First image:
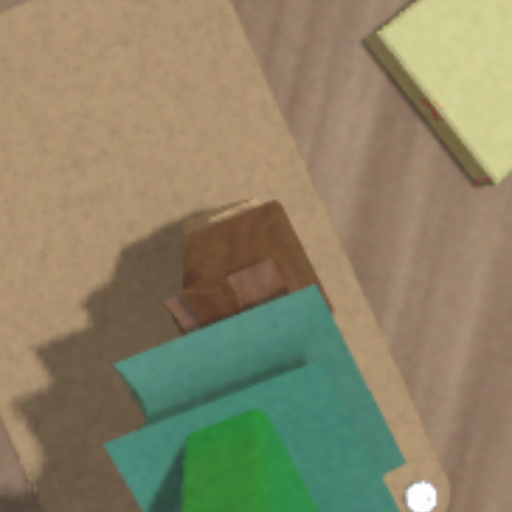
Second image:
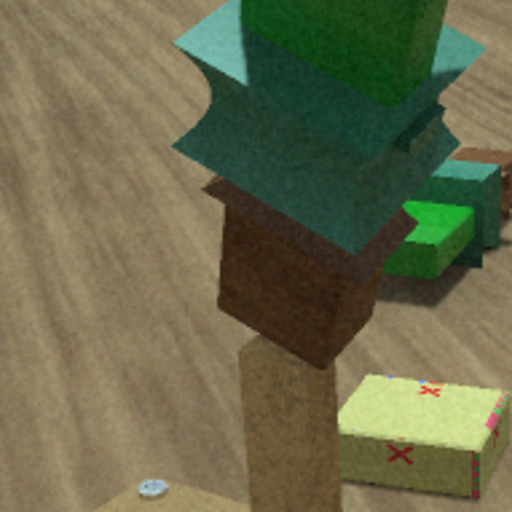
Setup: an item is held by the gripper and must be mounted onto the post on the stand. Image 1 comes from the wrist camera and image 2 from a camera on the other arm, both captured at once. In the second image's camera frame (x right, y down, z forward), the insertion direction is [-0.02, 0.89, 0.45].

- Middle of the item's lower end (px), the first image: [259, 272]
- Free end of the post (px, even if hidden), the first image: [252, 249]
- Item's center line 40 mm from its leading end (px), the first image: [262, 452]
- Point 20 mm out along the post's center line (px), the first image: [273, 249]
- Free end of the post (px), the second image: [285, 339]
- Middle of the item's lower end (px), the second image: [295, 311]
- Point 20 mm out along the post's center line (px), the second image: [276, 207]
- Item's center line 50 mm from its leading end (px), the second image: [338, 31]
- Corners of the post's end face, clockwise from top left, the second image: [254, 337], [269, 328], [317, 340], [302, 349]
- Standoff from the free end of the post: 5 mm
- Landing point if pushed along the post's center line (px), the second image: [297, 345]
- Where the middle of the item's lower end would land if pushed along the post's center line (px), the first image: [254, 272]

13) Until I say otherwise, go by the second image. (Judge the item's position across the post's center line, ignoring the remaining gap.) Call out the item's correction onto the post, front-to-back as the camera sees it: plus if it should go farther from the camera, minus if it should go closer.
+3 mm

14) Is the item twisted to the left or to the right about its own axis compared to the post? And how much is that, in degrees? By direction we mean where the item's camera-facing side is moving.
Right, 2 degrees

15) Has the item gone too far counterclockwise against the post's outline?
Yes

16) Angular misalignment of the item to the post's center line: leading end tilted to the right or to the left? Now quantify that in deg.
Left, 7 degrees

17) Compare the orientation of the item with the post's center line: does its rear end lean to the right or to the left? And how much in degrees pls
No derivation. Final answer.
Right, 7 degrees

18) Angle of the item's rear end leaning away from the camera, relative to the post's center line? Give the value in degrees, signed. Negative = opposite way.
-29

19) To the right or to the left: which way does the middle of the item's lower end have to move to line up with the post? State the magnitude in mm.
Left, 2 mm

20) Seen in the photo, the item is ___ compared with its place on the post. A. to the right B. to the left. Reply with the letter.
A

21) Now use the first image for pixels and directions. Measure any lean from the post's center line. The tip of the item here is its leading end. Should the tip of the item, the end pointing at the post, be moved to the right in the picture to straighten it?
No

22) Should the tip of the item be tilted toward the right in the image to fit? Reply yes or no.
no

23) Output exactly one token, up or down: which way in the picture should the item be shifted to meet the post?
up

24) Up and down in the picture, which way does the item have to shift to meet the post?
Up
